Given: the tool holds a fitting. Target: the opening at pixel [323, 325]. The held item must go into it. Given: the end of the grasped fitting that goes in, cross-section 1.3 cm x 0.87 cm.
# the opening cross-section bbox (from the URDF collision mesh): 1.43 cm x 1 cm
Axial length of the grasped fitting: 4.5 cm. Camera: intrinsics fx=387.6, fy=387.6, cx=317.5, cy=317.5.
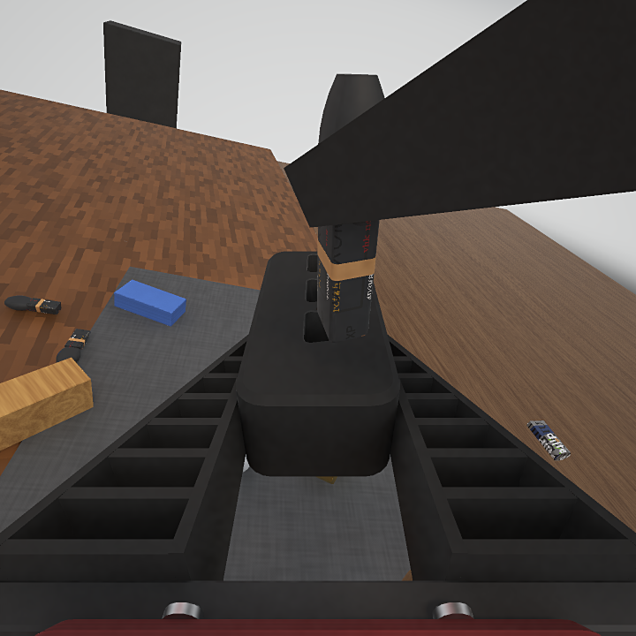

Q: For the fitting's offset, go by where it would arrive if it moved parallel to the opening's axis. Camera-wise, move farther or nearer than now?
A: Farther
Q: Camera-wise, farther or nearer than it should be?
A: Nearer
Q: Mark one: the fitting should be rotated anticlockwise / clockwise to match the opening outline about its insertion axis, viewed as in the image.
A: clockwise
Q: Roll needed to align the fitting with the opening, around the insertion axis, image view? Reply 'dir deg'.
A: cw 12
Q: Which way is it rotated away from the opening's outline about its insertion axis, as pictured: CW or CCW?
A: CCW
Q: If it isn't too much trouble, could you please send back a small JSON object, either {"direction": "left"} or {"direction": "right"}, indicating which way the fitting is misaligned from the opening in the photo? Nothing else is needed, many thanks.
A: {"direction": "right"}
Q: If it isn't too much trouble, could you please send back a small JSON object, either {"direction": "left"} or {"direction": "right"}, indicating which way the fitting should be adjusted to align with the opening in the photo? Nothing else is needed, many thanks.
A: {"direction": "left"}
